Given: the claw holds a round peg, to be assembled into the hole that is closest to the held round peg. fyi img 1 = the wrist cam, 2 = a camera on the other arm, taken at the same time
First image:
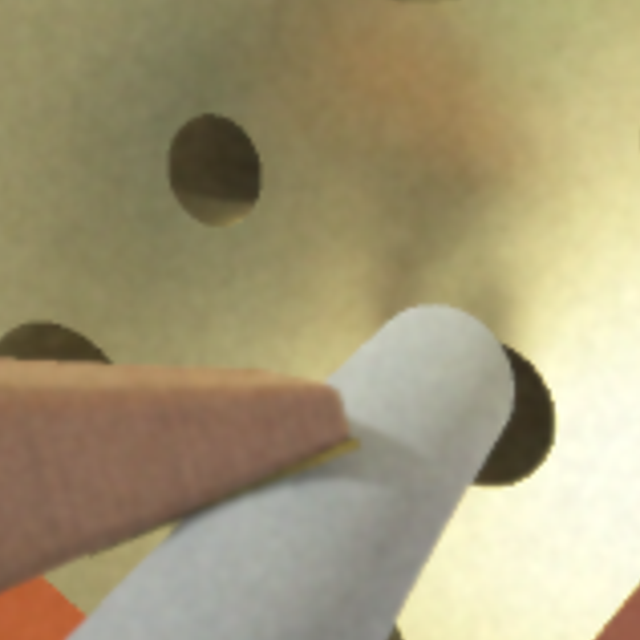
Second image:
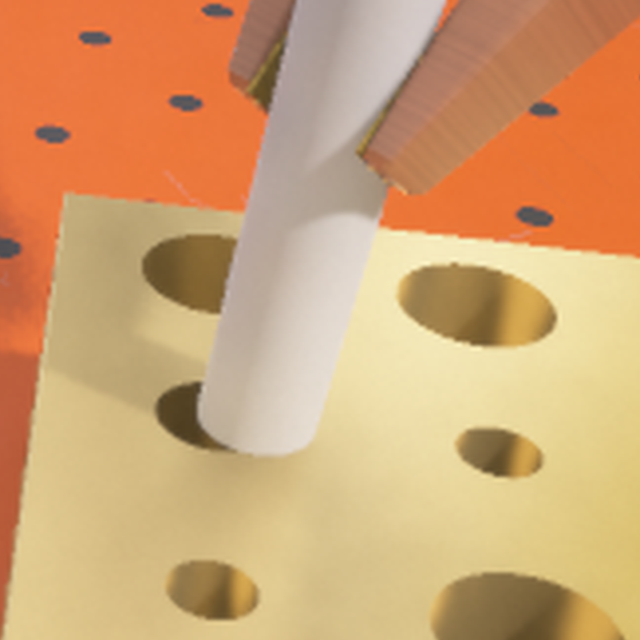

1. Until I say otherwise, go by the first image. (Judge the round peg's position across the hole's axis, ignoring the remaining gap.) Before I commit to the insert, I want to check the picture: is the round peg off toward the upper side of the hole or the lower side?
It's off toward the upper side in the picture.
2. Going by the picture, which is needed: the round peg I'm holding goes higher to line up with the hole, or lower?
lower
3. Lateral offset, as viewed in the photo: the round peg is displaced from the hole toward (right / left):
Left
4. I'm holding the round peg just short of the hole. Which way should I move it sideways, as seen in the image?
Right.
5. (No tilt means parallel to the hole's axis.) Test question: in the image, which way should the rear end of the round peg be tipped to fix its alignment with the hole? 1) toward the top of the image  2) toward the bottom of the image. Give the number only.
2
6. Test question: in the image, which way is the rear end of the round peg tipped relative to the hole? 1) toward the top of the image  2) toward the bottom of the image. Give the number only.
1
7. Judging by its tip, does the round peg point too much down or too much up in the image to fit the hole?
down
